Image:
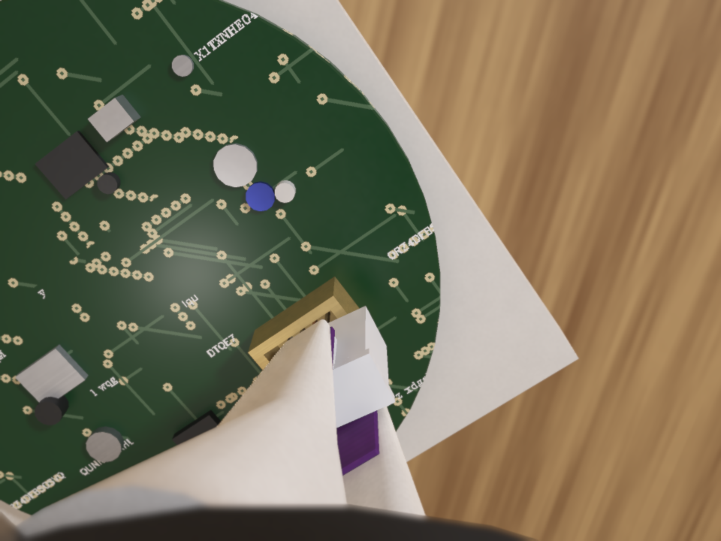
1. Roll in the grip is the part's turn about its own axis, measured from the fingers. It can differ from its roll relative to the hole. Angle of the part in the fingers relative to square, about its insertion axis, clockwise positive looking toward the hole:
+8°
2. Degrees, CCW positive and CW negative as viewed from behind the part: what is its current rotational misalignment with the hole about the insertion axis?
-9°
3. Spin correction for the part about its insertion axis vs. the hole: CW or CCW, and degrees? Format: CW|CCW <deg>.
CCW 9
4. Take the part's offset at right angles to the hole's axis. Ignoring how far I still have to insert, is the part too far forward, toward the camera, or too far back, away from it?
It's too far forward.
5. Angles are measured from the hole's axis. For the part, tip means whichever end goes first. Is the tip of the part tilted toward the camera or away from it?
away
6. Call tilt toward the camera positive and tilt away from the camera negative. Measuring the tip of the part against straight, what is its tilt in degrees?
-2°
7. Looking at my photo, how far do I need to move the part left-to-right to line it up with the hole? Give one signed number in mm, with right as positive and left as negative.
-4.8 mm
